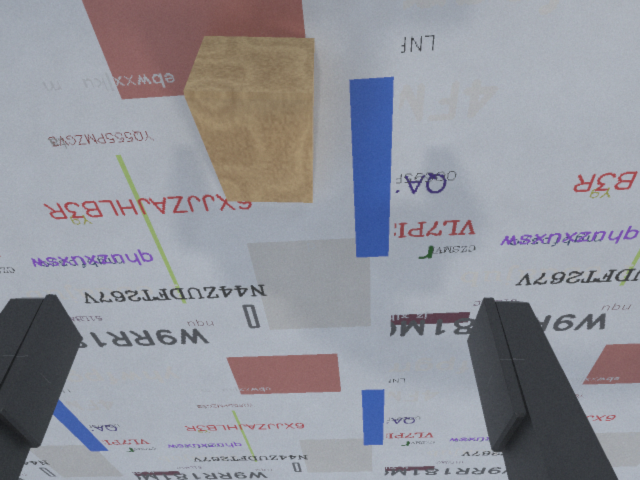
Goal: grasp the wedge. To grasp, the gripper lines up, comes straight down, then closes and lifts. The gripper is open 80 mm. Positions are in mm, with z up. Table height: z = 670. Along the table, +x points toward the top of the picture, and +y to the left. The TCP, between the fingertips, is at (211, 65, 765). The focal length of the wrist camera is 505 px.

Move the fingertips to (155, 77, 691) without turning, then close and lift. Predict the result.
The fingers miss it, and close on air.

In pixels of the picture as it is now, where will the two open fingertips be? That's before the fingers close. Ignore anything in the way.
(161, 242) and (372, 244)

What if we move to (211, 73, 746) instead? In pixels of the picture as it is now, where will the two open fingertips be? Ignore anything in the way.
(64, 248) and (421, 250)

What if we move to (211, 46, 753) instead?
(181, 271) and (554, 273)

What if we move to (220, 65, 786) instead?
(6, 395) and (520, 399)
